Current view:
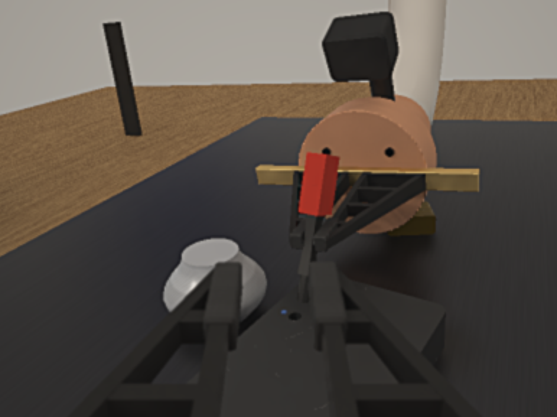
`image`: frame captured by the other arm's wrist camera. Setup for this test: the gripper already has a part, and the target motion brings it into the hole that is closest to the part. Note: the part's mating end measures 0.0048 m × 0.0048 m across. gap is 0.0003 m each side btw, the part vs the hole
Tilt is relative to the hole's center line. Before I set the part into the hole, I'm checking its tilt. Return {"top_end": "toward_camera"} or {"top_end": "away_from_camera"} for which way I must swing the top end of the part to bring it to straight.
{"top_end": "toward_camera"}
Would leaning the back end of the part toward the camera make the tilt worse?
No
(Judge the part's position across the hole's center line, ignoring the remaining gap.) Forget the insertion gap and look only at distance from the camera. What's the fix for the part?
Move it toward the camera.
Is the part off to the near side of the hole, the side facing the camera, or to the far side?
far
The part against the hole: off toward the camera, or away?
away
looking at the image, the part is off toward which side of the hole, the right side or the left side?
the right side
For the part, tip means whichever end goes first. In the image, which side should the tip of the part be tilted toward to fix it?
Right
